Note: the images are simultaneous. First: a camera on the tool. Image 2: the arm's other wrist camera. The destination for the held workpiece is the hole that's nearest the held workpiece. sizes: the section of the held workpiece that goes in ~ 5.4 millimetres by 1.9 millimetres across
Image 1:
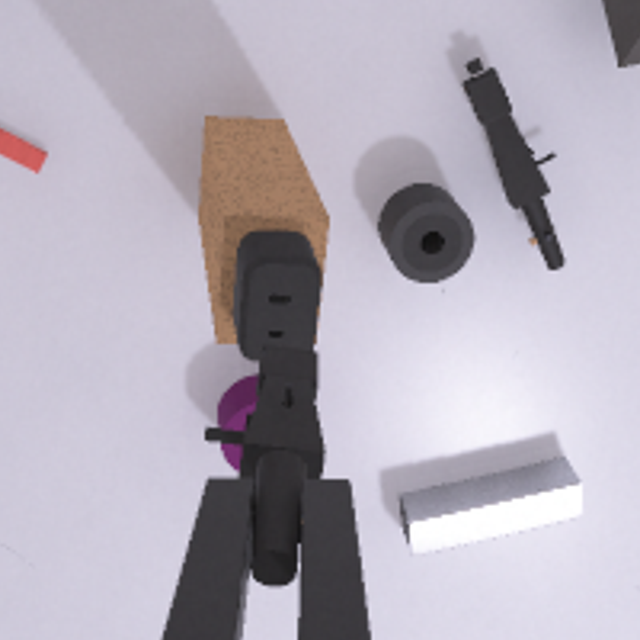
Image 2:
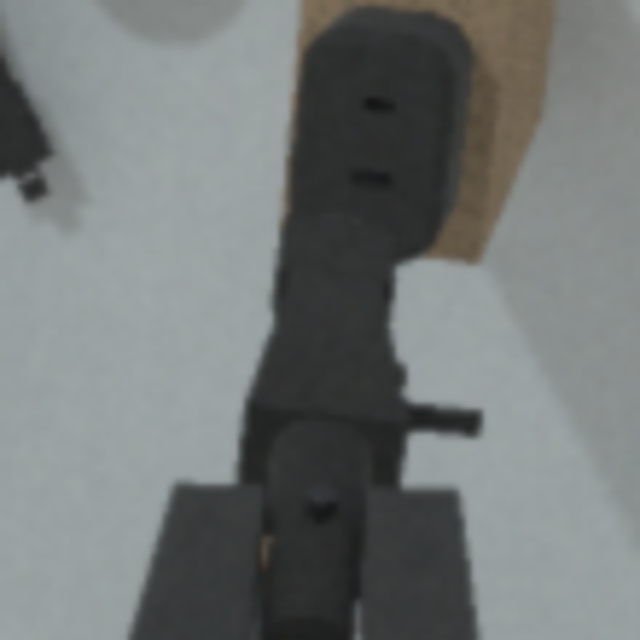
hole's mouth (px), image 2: (370, 180)
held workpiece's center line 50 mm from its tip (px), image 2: (323, 427)
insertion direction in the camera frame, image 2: [0.19, -0.16, 0.97]
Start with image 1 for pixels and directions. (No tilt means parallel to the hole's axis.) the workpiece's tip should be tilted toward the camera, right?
yes
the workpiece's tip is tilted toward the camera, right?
no
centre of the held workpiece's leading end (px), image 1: (289, 350)
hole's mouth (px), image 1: (279, 299)
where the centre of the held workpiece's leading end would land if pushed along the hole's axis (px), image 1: (277, 303)
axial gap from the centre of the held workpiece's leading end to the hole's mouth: 24.0 mm
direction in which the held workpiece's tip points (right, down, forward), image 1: [0.03, -0.28, 0.96]
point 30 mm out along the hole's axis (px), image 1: (295, 358)
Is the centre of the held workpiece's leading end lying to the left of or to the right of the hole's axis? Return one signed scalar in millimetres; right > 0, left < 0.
-0.8
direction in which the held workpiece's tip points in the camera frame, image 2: [0.03, -0.28, 0.96]
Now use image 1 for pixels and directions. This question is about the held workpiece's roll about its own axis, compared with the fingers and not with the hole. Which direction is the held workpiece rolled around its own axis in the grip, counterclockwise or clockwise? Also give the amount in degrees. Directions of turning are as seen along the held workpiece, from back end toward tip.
Unclear from this view: probably between 15° clockwise and 18° counterclockwise. I'd look again from closer, or from another side.
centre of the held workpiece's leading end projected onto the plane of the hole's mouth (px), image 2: (374, 171)
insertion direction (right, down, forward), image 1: [-0.13, -0.38, 0.92]
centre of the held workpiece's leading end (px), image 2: (338, 222)
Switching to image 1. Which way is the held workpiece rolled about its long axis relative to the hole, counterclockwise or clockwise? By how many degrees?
Can't tell exactly from this view: somewhere between 26° clockwise and 7° counterclockwise. I'd look again from closer, or from another side.
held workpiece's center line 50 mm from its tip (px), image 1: (282, 454)
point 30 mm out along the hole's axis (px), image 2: (323, 246)
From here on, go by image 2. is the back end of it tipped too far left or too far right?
right
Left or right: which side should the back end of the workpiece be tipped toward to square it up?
Left
